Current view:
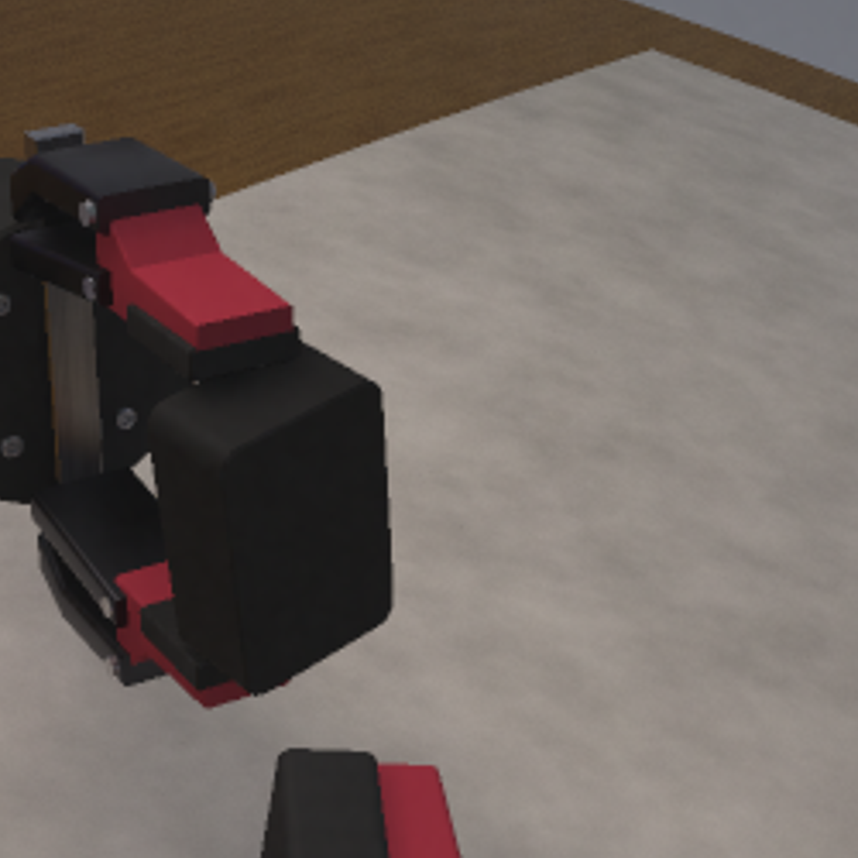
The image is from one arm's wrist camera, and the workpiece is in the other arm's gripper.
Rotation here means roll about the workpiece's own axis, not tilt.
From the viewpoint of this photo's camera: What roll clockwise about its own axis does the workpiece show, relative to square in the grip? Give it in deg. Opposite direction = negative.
-9.0
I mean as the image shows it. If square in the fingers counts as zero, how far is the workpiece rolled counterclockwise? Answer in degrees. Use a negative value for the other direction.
9.0
